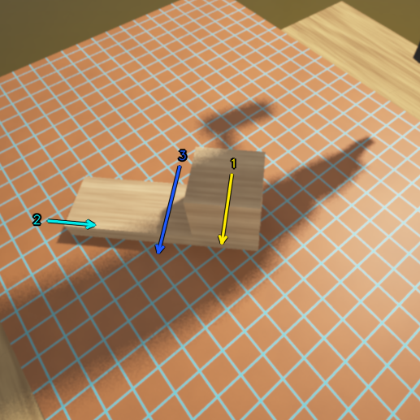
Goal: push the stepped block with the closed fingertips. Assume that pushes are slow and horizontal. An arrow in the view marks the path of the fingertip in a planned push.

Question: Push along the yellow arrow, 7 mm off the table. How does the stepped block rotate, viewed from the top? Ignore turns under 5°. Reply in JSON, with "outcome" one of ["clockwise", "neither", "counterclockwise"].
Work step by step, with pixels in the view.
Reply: The push goes from [231, 174] to [221, 242].
In the view, it goes mostly down.
The center of mass is at [197, 204]. Projected to the push's height, it's at [200, 215].
The push's line passes right of the center of mass.
Pushing down, right of the center of mass, turns it clockwise.
Answer: {"outcome": "clockwise"}
